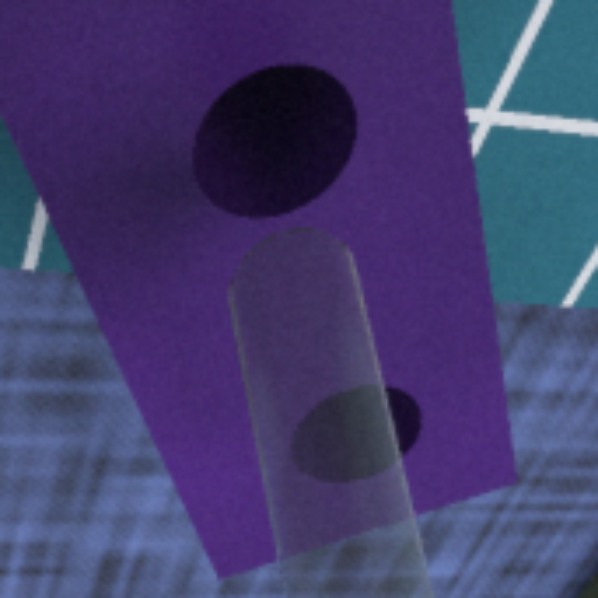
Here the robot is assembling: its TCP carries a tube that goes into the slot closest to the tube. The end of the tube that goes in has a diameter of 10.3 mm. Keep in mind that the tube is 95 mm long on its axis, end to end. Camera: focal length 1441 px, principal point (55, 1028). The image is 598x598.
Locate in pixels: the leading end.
(290, 277)
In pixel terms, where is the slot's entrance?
(274, 145)
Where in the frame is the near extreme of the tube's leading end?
(280, 231)
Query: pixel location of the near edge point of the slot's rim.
(259, 70)
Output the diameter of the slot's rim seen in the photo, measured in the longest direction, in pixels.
176 px
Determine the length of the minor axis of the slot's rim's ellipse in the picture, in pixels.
140 px
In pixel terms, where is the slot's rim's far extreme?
(288, 212)
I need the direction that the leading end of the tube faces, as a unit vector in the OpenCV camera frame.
[-0.10, -0.93, 0.36]
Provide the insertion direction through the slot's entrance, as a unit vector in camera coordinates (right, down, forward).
[-0.09, -0.93, 0.36]
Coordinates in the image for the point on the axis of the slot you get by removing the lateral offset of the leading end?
(298, 260)
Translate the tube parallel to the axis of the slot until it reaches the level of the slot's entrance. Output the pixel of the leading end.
(266, 163)
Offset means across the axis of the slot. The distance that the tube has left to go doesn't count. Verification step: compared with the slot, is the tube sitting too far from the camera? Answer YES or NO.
YES
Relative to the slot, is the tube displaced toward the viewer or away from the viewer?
Away from the viewer
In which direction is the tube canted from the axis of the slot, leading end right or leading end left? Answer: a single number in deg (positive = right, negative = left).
0
